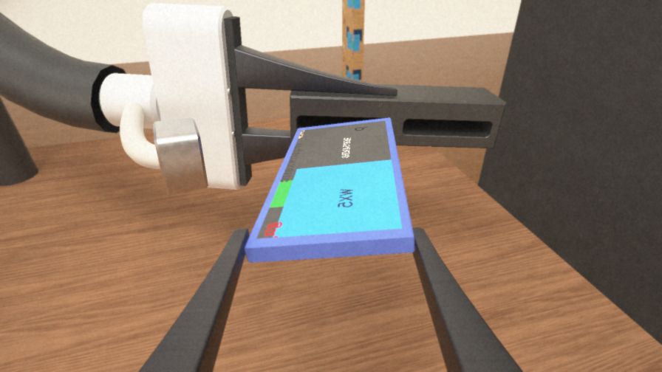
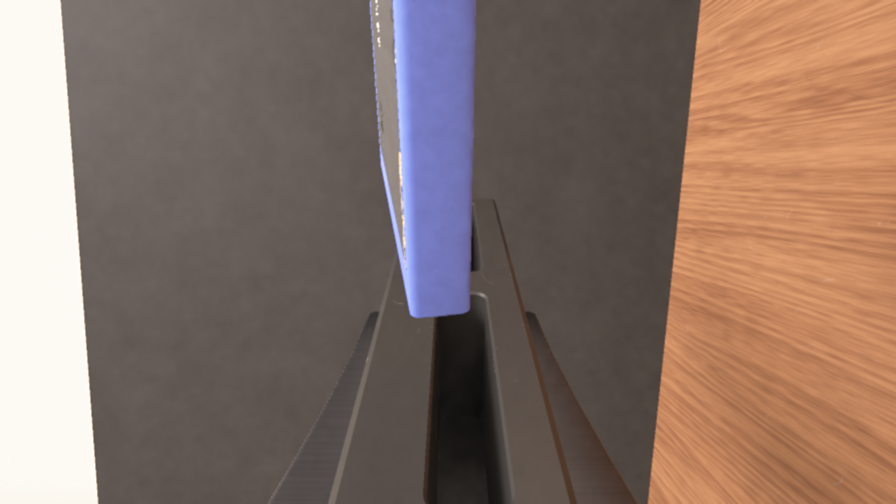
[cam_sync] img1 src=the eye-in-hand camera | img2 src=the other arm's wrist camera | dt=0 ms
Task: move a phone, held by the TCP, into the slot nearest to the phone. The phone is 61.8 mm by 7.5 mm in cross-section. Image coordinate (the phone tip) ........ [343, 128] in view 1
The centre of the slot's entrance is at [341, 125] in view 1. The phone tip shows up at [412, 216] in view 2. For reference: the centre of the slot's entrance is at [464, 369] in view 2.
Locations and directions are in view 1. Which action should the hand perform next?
Swing the phone's rear end 5° right, pivoting on its tip. Turn it 11° clockwise, as seen from its rear end. Move the phone 9 mm farther from the camera. Then push it straight in.
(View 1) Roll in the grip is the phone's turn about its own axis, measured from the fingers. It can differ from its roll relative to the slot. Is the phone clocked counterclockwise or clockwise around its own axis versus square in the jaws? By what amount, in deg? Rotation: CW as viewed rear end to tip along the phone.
8° counterclockwise
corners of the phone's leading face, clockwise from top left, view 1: [297, 128], [390, 117], [391, 128], [299, 138]
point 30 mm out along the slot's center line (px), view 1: [342, 140]
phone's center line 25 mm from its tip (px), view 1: [341, 142]
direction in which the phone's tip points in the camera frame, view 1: [0.09, -0.49, 0.87]
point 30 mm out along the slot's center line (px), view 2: [465, 229]
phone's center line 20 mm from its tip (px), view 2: [407, 100]
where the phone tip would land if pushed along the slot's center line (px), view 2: [417, 368]
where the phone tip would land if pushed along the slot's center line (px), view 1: [342, 112]
